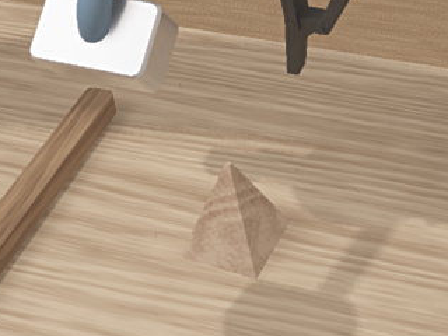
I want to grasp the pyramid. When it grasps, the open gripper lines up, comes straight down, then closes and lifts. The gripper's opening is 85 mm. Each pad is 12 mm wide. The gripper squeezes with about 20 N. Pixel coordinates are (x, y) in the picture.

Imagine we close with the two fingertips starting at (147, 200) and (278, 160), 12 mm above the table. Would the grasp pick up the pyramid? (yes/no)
no
